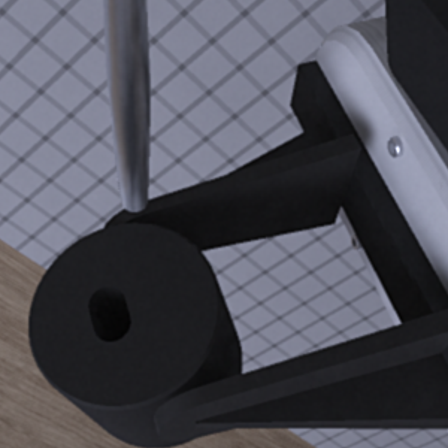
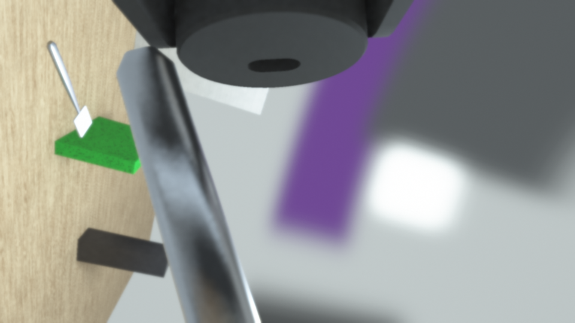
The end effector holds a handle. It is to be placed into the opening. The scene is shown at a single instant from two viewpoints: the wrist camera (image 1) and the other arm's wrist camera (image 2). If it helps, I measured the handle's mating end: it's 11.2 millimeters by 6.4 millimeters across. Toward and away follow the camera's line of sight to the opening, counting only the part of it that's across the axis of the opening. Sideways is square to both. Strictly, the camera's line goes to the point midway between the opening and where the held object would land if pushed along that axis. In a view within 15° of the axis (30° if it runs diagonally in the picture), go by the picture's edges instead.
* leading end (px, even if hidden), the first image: (133, 194)
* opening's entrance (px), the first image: (109, 313)
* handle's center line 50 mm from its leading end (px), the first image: (129, 102)
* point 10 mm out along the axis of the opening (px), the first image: (95, 295)
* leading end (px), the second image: (141, 54)
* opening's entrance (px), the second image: (274, 65)
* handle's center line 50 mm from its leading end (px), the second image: (218, 304)
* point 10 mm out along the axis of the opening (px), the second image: (276, 105)
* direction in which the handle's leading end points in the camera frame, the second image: [-0.35, -0.91, 0.20]
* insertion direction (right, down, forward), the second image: [-0.06, -1.00, 0.05]
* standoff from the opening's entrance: 1 mm
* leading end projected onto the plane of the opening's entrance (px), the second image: (141, 48)
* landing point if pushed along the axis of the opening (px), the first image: (134, 196)
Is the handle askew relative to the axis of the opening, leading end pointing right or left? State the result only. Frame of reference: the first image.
left
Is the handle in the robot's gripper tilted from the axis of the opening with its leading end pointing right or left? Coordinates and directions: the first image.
left
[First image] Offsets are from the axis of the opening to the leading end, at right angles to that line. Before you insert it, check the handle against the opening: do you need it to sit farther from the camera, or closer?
Closer
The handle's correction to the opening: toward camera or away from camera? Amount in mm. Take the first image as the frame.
Toward camera, 23 mm.
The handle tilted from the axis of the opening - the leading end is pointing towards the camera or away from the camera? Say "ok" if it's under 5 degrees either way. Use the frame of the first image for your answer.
away
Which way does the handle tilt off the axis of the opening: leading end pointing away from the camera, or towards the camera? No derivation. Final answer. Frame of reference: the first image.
away
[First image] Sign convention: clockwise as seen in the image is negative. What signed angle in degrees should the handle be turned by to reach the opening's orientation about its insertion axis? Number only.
8
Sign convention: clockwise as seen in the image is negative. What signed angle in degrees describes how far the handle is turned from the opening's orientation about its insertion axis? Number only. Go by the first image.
-8
